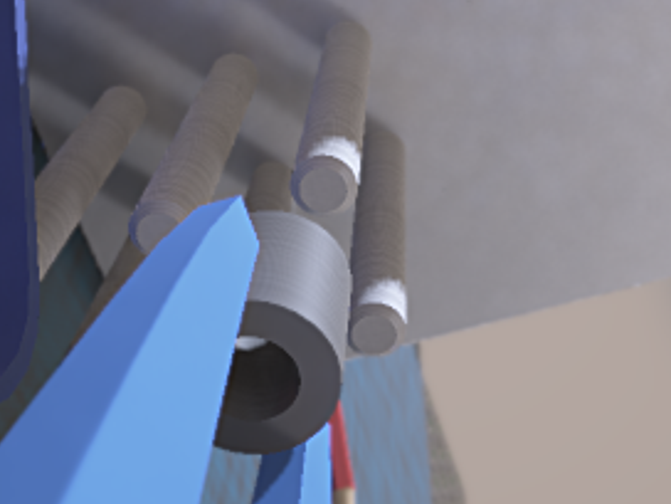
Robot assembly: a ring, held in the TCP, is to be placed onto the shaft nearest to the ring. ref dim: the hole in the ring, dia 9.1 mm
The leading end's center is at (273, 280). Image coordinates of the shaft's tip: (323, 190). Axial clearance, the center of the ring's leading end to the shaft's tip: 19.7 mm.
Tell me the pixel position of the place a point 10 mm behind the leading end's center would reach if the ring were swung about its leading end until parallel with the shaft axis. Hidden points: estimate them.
(262, 327)
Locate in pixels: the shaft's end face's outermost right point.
(346, 195)
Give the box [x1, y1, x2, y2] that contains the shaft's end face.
[299, 168, 347, 212]
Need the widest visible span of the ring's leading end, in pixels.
156
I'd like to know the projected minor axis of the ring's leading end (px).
136
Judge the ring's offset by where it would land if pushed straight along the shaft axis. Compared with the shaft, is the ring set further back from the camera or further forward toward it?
Further back
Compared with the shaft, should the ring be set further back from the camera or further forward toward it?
Further forward
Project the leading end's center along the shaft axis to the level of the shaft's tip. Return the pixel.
(291, 205)
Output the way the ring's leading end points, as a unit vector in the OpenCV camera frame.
[-0.02, -0.41, 0.91]
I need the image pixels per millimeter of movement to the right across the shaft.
8.2
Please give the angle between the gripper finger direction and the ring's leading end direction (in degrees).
0
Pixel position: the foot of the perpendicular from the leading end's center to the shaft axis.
(310, 263)
